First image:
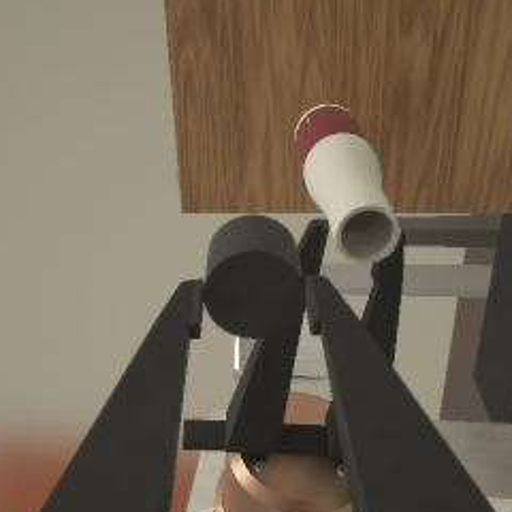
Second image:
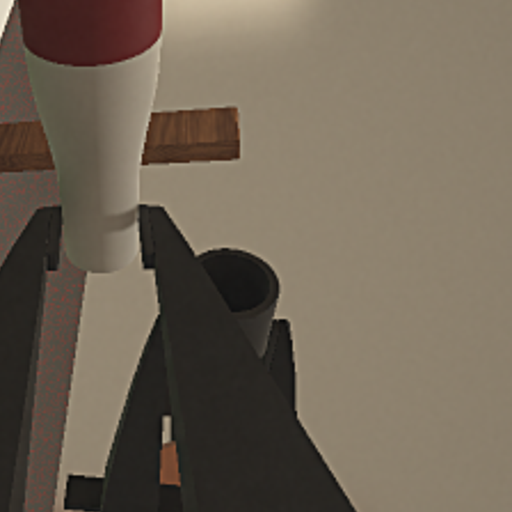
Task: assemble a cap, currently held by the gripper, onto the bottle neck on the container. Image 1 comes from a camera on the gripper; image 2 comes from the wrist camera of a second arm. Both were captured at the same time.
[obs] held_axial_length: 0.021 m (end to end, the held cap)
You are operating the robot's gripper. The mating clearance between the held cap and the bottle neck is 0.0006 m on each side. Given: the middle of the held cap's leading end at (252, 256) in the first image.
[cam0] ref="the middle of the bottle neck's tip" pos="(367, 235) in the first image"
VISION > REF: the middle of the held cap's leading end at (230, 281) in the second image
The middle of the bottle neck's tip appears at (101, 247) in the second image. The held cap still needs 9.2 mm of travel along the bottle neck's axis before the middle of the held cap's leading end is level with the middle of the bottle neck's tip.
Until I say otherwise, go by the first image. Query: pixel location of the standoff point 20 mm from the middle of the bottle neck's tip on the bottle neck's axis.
(382, 269)
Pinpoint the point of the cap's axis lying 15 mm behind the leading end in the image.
(253, 284)
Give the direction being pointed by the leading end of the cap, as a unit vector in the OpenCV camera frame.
[0.04, -0.53, 0.85]
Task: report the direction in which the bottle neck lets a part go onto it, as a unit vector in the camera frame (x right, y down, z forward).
[0.04, -0.53, 0.85]
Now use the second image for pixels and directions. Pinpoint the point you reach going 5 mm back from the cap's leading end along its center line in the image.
(228, 295)
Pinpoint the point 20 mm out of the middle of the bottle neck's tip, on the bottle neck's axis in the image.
(104, 301)
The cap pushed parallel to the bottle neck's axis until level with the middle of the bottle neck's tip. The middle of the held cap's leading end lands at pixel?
(234, 255)
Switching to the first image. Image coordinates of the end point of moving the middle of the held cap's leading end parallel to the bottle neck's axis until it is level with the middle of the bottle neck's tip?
(252, 241)
